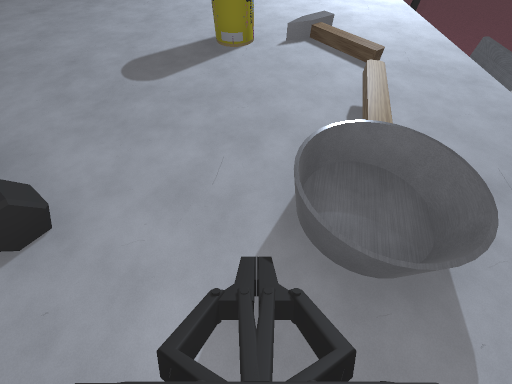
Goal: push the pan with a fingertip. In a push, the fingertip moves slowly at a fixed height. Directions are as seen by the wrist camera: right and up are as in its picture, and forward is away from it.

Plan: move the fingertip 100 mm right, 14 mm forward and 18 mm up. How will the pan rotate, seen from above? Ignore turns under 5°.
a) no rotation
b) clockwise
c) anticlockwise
c
